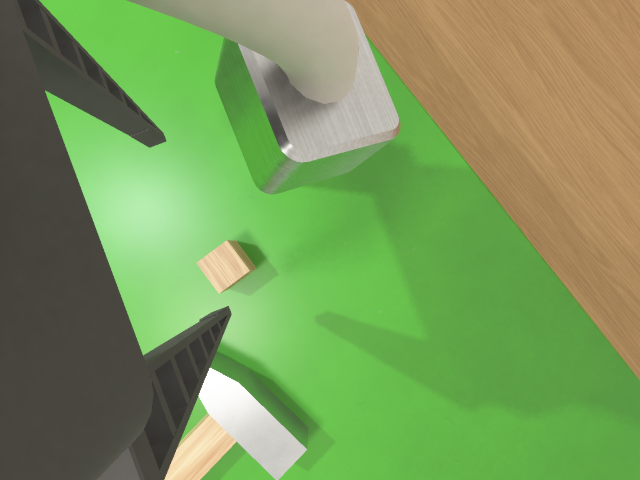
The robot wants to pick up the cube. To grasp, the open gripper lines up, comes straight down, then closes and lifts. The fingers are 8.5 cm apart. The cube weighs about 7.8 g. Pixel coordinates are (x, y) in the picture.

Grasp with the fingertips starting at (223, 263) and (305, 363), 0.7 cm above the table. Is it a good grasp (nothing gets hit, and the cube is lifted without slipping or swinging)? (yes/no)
no
